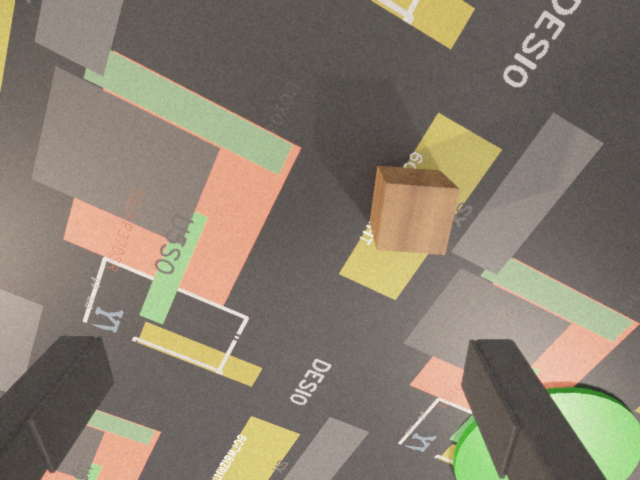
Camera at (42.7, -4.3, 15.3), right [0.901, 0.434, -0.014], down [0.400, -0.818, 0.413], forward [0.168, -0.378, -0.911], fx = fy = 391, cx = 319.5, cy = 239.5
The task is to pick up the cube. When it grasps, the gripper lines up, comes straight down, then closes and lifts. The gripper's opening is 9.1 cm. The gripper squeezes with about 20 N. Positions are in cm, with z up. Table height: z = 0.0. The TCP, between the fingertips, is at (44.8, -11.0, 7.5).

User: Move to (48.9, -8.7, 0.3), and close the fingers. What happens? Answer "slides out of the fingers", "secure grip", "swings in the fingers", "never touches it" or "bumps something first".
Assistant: secure grip

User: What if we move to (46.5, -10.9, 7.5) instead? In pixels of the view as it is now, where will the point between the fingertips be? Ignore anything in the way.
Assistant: (345, 381)
